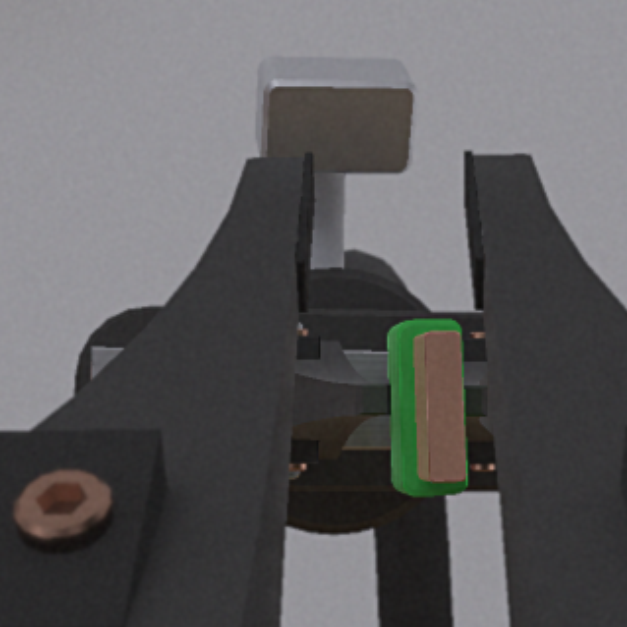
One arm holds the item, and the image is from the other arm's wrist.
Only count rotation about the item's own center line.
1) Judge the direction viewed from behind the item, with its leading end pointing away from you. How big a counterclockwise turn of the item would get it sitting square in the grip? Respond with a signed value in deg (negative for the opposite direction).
2.2
